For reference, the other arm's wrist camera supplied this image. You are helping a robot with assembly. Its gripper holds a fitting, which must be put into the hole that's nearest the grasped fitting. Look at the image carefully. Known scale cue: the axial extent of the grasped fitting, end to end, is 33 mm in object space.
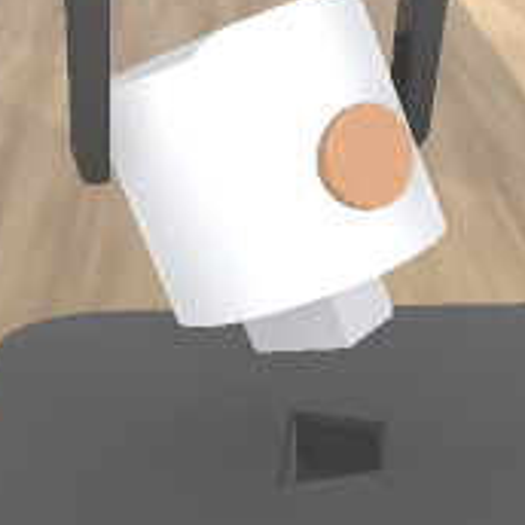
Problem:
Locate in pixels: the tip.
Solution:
(332,333)
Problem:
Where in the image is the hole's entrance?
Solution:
(334,445)
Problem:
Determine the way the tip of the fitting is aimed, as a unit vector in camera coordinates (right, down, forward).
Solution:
[0.38, 0.89, 0.23]
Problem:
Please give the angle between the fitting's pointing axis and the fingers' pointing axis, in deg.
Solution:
34.5°
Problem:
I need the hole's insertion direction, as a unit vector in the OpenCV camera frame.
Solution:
[0.07, 0.92, 0.39]
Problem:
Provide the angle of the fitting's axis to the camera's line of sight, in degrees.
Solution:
77.9°
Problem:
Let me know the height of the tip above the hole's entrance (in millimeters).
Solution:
12.8 mm
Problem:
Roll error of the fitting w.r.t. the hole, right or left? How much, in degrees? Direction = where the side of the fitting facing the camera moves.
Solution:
right, 40.6°
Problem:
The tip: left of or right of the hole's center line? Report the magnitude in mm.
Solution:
0.0 mm
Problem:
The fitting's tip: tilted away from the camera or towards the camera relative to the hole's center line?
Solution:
towards
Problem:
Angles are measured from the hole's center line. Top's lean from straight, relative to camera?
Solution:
6.4° away from the camera.
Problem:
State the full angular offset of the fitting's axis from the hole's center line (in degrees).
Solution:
20.5°
